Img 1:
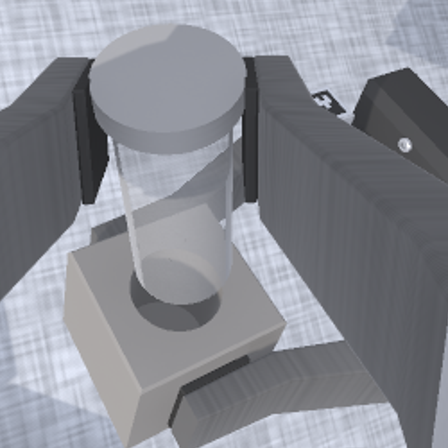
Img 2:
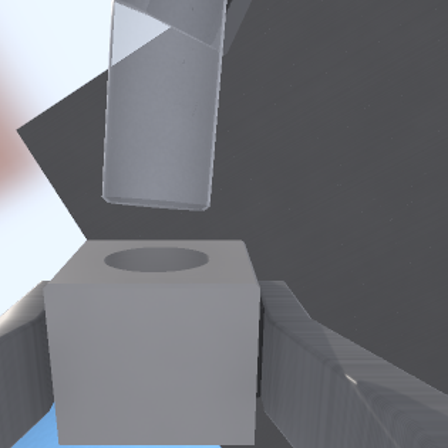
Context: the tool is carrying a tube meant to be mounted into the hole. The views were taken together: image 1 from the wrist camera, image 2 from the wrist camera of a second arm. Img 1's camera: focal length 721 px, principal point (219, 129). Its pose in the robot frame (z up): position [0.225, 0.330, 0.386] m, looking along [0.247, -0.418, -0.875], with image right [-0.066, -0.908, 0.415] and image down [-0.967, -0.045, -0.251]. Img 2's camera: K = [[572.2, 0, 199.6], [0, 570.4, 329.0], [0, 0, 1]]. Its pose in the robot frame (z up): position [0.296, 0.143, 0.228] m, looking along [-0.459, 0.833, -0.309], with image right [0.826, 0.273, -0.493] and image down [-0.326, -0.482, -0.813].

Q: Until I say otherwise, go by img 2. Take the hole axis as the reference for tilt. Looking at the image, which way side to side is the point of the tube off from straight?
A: Left
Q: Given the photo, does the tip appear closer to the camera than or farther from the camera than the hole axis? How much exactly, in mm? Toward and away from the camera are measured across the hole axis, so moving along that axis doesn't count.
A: 0 mm
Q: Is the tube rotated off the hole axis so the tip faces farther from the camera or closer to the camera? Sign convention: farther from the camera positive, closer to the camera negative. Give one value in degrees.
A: -10
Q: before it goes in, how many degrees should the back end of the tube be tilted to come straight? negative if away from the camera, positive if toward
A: +10°
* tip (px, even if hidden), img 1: (183, 263)
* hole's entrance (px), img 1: (176, 288)
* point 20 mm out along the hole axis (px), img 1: (188, 245)
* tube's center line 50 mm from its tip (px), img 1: (172, 128)
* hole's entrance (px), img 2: (157, 258)
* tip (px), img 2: (156, 206)
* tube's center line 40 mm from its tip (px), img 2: (168, 15)
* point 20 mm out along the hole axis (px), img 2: (154, 170)
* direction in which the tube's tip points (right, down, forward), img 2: [-0.08, 0.98, 0.18]
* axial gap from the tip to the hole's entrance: 12 mm
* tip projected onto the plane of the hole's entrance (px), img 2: (157, 258)
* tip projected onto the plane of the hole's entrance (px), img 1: (176, 288)
